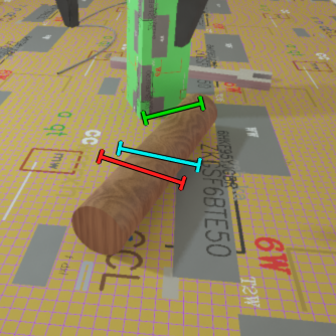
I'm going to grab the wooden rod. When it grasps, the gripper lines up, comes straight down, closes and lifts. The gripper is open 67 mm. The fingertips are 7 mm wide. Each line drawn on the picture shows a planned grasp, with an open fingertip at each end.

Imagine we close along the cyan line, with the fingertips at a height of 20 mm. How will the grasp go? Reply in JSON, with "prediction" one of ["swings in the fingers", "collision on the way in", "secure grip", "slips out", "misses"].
{"prediction": "secure grip"}
